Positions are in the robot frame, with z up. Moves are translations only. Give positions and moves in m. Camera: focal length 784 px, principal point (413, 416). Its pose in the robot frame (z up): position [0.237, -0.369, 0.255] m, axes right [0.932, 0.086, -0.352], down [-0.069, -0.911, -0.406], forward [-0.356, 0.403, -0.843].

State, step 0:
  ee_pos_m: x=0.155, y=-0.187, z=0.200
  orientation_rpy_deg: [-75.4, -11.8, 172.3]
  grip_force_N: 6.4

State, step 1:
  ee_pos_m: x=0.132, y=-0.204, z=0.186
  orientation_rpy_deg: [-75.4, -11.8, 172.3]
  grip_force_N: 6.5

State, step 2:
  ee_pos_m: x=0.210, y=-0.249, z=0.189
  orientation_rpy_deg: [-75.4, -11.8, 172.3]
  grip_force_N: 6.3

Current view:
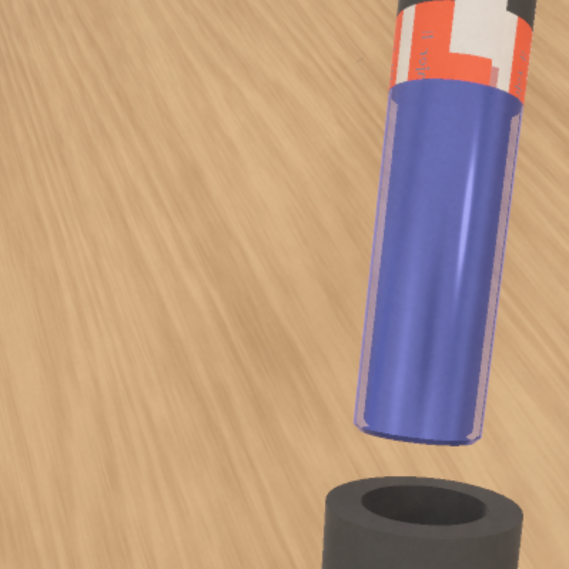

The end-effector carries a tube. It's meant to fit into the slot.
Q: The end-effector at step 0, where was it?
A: x=0.155, y=-0.187, z=0.200

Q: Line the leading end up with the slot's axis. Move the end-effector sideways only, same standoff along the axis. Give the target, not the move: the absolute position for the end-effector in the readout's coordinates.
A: x=0.210, y=-0.246, z=0.184

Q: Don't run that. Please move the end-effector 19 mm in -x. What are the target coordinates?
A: x=0.191, y=-0.249, z=0.189
